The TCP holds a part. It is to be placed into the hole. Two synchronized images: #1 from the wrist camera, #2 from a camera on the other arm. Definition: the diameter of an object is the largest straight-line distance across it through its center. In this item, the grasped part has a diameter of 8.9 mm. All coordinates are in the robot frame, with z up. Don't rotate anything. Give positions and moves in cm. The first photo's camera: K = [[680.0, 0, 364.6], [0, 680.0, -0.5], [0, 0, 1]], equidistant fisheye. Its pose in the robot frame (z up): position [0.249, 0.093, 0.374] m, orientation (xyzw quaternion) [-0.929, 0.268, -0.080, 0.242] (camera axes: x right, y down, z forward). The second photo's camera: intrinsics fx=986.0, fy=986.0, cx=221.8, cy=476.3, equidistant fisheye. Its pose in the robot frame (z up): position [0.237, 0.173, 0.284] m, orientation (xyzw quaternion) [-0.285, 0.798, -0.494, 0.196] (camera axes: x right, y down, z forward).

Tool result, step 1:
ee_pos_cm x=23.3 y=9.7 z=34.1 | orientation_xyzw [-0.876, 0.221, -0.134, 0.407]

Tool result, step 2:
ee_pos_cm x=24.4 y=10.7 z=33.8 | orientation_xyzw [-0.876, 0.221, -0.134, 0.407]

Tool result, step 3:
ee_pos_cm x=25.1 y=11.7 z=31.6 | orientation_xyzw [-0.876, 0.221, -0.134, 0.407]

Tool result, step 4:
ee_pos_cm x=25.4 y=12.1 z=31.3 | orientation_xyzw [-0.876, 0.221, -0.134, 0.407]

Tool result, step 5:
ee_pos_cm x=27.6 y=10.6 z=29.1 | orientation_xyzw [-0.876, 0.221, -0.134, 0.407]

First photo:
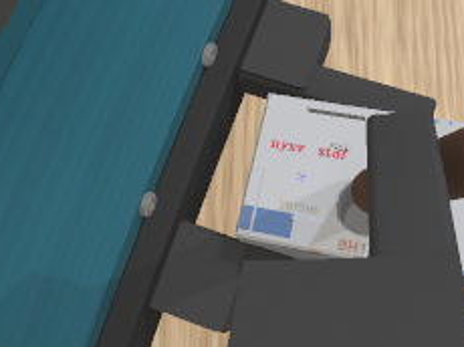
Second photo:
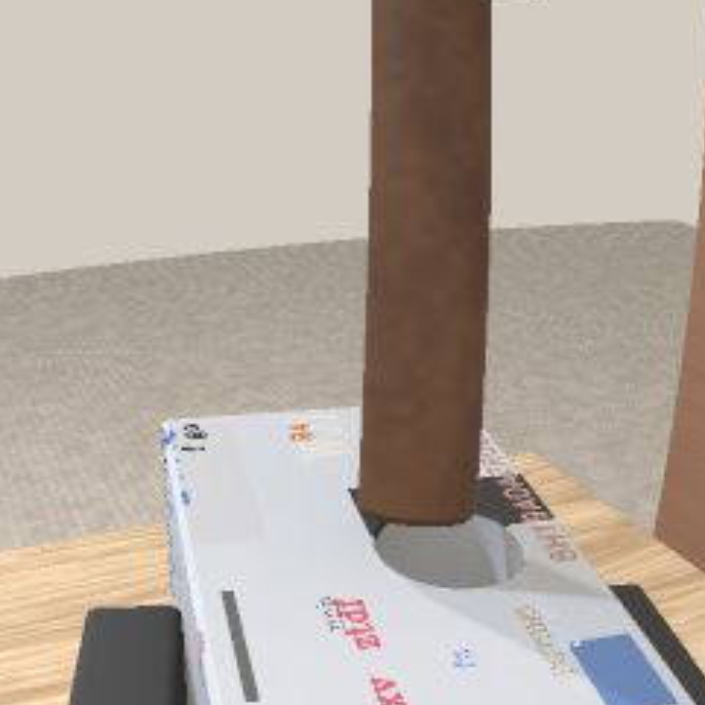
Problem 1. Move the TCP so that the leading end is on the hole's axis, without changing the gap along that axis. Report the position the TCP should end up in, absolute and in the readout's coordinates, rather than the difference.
x=27.4 y=10.5 z=29.1

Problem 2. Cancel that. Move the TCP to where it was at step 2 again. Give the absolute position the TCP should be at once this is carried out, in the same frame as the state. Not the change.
x=24.4 y=10.7 z=33.8
